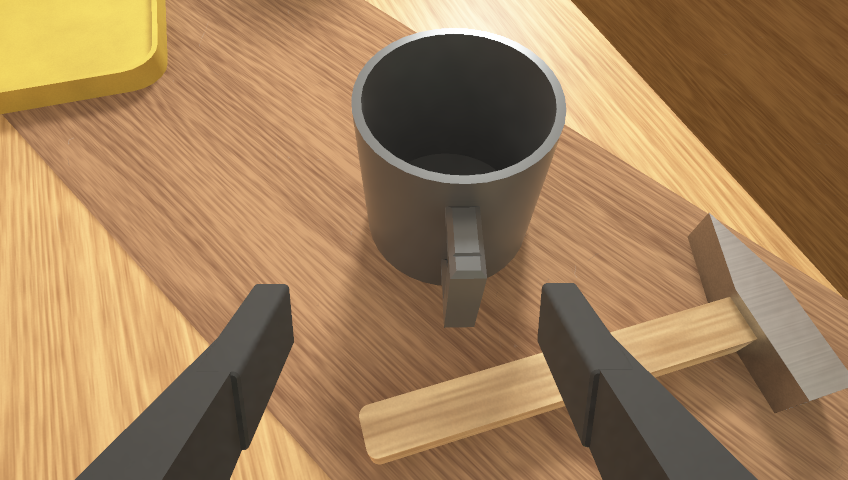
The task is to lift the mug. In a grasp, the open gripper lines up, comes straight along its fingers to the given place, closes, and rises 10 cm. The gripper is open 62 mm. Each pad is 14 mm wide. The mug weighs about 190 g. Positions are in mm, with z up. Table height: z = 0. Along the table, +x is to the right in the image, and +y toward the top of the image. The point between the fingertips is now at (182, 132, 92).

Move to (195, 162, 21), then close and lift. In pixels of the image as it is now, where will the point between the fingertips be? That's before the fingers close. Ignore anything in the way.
(449, 313)

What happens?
It's held firmly, and lifts cleanly.

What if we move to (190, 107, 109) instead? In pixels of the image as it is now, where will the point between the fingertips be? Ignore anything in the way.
(456, 399)

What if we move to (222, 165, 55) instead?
(532, 266)

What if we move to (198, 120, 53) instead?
(467, 401)
